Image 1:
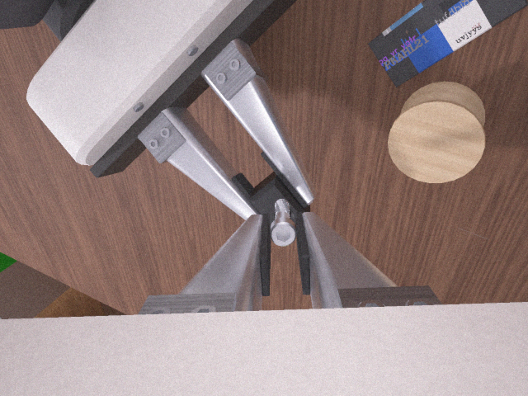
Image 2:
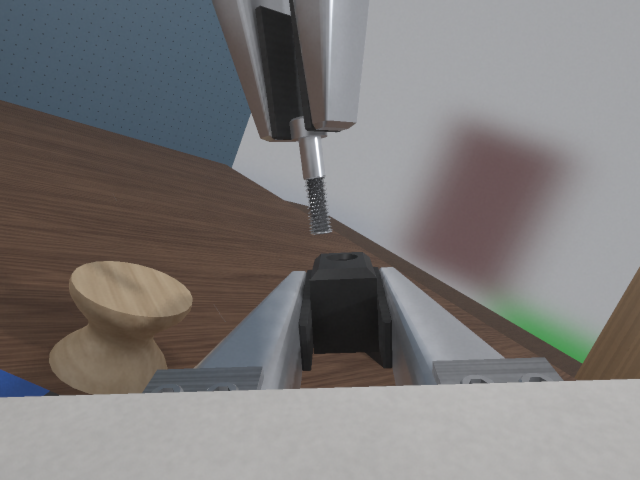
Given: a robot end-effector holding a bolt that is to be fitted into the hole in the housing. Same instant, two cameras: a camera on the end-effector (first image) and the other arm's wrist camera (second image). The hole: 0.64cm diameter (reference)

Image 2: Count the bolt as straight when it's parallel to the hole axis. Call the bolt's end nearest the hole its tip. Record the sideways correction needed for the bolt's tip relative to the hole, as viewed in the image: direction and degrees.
Left, 4°

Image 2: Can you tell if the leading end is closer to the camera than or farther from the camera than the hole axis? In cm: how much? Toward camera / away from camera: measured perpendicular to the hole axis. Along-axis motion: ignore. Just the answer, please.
closer, 0.63 cm

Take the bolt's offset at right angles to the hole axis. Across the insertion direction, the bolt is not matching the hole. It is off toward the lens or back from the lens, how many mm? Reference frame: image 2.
Toward the lens, 6.3 mm.

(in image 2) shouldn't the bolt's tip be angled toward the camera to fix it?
no

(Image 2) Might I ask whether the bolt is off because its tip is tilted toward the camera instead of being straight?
Yes
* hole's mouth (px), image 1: (284, 215)
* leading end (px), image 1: (281, 205)
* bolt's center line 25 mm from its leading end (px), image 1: (283, 229)
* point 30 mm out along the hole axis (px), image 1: (278, 246)
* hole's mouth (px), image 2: (341, 257)
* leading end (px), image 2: (321, 233)
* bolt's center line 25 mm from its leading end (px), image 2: (309, 136)
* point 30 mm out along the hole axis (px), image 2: (336, 146)
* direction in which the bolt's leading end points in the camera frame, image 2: [0.12, 0.99, 0.10]
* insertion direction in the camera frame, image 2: [0.05, 0.98, 0.16]
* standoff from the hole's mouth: 0.79 cm
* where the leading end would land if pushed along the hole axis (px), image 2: (323, 262)
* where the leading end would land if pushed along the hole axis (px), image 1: (283, 198)
